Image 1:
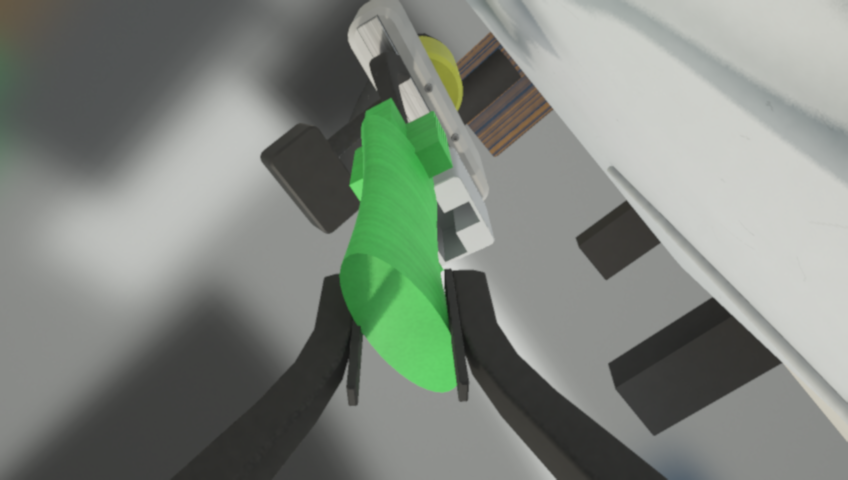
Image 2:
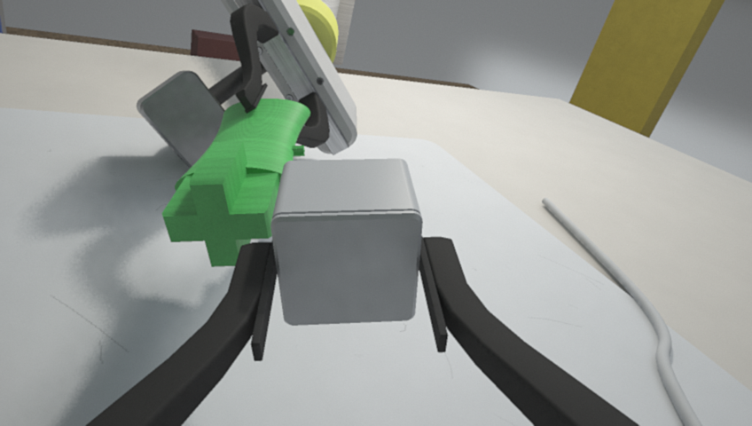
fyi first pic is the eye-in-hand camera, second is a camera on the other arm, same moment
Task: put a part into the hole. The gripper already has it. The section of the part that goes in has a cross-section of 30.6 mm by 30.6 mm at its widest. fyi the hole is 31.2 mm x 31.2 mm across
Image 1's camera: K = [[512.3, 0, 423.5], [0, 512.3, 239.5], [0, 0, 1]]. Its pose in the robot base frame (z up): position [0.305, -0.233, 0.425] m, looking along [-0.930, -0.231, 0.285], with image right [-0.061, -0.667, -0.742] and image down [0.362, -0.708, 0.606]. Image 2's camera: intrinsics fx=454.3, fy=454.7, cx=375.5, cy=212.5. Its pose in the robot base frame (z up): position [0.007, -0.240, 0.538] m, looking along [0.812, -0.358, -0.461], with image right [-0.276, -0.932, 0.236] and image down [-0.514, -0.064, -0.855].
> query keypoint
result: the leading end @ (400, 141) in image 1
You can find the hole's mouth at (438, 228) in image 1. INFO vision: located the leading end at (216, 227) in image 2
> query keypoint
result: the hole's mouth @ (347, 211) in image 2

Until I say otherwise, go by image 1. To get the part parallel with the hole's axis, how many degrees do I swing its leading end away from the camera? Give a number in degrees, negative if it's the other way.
0.7

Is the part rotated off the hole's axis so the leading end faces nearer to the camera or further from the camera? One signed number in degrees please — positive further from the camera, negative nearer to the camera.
-0.7

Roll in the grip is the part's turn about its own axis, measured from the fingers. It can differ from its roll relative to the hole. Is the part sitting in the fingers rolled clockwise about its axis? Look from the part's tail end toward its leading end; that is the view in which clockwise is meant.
no

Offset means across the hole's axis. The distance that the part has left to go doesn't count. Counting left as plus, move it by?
-12.9 mm

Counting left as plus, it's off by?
12.9 mm

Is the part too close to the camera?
Yes.

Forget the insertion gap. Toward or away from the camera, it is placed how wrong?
Too much toward the camera

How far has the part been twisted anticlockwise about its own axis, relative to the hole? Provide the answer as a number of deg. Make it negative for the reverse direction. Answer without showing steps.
-1.5

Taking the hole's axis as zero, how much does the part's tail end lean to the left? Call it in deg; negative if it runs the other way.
-1.4

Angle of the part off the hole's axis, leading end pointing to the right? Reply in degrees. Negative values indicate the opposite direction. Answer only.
-1.4
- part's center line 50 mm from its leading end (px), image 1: (401, 212)
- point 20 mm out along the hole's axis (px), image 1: (441, 257)
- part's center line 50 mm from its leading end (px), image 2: (248, 155)
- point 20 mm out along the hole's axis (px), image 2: (346, 178)
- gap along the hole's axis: 0.5 mm
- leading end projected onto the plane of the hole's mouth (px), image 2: (216, 228)
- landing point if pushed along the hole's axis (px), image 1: (400, 140)
